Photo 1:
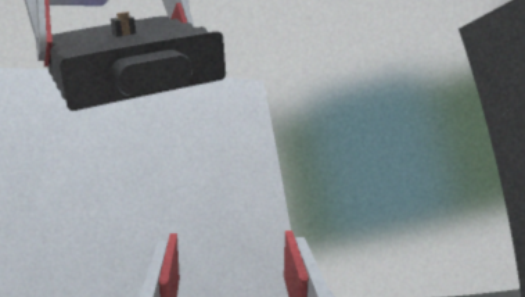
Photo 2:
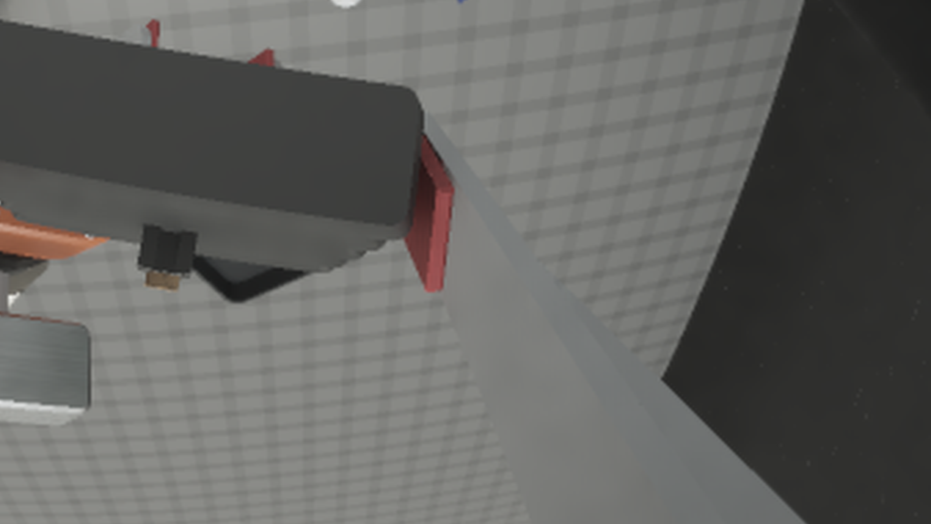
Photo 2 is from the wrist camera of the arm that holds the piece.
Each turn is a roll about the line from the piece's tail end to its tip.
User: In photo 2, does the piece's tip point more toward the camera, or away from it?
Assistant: away

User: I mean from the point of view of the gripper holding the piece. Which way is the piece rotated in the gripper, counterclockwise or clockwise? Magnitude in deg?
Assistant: 11° clockwise
